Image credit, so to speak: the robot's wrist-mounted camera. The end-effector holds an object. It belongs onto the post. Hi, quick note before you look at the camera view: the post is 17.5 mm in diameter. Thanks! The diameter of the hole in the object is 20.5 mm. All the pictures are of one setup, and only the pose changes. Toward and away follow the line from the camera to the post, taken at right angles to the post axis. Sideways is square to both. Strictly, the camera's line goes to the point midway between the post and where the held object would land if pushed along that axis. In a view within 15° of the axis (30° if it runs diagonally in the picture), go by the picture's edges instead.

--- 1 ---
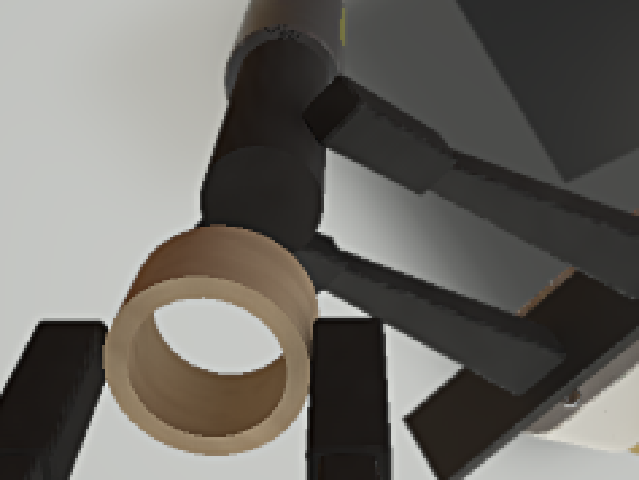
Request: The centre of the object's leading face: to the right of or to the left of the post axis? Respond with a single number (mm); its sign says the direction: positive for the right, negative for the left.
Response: -2.0
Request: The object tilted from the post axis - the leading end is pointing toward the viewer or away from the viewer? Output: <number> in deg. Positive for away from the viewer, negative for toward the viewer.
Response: 1
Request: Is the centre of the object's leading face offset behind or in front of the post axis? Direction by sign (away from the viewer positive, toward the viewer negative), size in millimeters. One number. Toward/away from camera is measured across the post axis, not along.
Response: 14.0
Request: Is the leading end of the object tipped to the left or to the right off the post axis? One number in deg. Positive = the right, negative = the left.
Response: 3
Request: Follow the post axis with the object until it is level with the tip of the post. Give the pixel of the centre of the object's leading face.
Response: (230, 287)
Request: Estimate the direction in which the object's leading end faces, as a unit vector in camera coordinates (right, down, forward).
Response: [0.06, -0.46, 0.89]

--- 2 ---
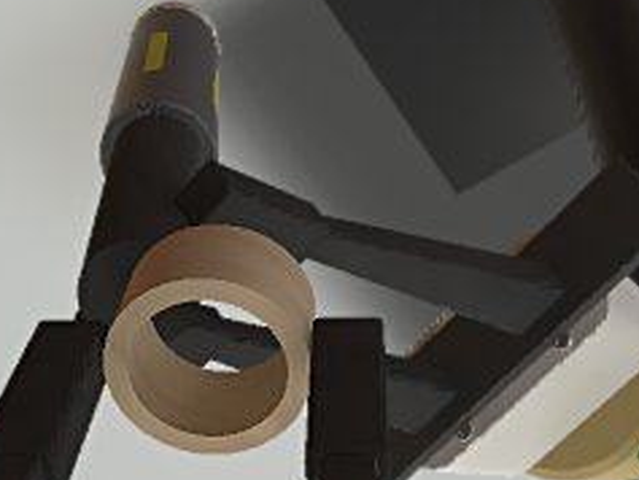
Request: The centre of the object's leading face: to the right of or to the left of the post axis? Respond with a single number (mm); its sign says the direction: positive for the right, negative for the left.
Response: 11.7
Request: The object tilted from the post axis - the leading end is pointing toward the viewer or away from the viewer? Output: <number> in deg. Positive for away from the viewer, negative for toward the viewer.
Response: -1
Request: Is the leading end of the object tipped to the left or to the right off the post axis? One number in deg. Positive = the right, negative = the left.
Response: 6
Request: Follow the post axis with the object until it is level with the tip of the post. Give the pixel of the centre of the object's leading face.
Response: (221, 295)
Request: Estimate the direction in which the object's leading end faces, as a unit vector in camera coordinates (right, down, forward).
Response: [0.02, -0.48, 0.88]

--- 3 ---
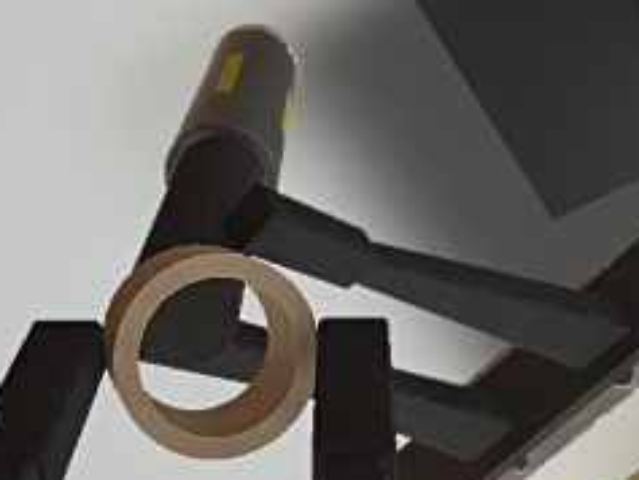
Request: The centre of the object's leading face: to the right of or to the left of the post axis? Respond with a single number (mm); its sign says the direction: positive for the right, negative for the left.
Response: 3.5
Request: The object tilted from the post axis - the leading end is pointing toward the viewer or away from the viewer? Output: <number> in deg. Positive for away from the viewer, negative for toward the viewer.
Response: 25
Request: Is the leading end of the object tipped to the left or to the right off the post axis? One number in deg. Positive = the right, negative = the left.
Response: -12
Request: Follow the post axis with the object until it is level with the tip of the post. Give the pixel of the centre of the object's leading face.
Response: (203, 314)
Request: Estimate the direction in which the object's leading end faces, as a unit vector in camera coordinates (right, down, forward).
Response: [-0.30, -0.12, 0.95]

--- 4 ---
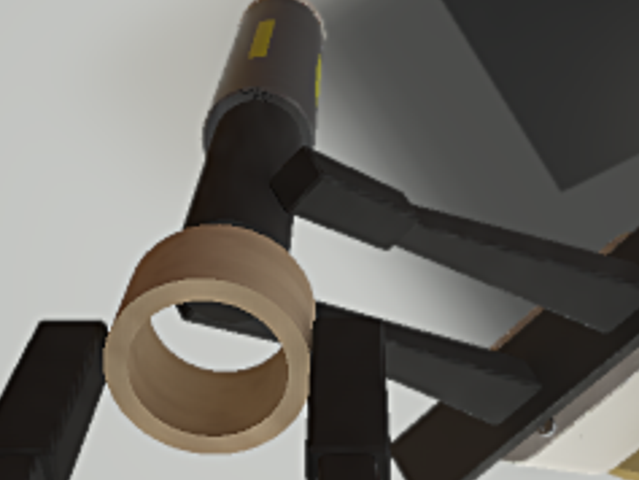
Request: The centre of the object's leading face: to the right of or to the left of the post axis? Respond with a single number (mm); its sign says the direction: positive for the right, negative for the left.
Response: 0.0
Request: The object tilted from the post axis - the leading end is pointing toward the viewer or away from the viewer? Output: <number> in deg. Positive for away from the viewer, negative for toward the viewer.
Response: 0
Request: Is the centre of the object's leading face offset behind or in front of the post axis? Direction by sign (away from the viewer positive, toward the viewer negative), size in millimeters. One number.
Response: 0.0
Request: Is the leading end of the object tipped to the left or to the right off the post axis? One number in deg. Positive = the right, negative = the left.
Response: 0
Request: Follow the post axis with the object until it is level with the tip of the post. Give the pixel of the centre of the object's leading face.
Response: (229, 272)
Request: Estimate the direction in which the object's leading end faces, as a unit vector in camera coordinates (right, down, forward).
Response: [0.01, -0.48, 0.88]

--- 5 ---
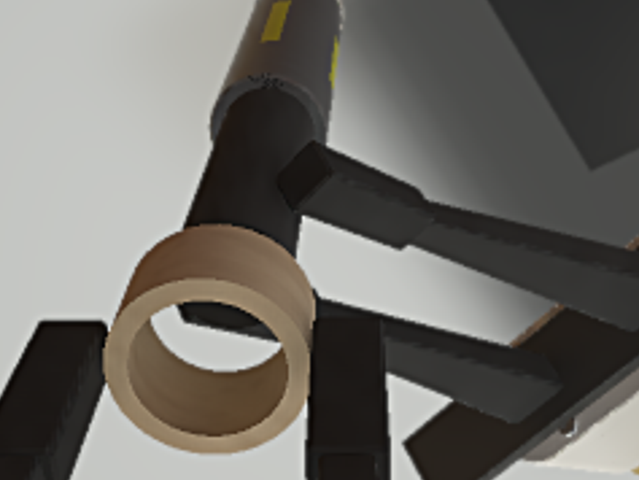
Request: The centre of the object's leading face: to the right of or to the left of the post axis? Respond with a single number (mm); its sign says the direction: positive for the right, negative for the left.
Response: -0.1
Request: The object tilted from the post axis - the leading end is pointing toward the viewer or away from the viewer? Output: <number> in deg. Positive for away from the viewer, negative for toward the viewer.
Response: 2
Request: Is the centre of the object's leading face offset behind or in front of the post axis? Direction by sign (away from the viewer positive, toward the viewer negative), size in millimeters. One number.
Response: 3.7
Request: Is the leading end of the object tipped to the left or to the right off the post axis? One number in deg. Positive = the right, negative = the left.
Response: -1
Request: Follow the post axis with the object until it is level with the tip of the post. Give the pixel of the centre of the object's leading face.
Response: (224, 298)
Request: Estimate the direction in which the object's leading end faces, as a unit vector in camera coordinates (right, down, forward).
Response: [0.01, -0.48, 0.88]

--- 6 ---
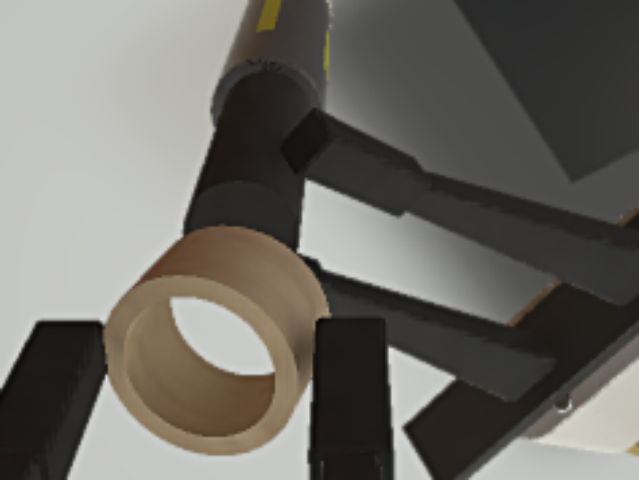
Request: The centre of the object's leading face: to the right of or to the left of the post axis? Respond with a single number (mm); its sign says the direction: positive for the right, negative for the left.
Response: 1.9
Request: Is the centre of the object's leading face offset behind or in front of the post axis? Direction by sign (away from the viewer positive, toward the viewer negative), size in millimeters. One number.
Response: 5.5
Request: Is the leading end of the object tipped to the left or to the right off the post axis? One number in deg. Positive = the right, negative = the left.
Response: 14
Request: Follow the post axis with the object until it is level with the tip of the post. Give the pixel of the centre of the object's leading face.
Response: (247, 270)
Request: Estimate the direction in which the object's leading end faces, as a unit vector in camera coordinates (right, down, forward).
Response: [0.25, -0.45, 0.86]

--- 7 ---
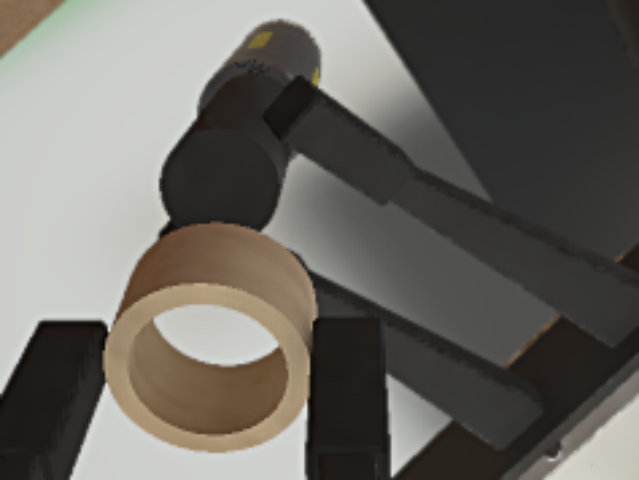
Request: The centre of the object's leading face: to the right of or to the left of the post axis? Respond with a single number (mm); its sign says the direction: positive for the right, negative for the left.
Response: 6.4
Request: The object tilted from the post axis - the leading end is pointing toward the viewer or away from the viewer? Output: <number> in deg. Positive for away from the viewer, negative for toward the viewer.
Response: -11
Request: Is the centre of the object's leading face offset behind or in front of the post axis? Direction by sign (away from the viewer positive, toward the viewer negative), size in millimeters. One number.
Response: 12.9
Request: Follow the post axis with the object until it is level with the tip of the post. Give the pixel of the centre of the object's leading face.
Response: (229, 282)
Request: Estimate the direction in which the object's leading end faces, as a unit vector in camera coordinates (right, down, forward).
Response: [0.02, -0.53, 0.85]

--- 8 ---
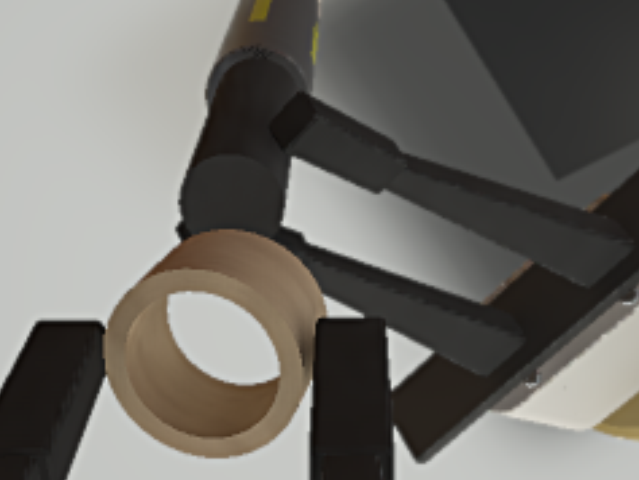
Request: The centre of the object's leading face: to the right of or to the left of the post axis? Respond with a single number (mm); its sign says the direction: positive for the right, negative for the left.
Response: 4.4
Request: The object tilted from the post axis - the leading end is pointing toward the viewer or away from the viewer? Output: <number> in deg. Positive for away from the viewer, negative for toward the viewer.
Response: 4
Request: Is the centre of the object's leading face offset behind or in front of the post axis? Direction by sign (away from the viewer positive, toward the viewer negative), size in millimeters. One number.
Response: 3.6
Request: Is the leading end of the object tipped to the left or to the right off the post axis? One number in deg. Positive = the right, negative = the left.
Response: 12
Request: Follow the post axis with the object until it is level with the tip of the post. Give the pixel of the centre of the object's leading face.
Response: (253, 230)
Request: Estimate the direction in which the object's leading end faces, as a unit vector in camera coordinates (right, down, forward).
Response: [0.20, -0.37, 0.91]
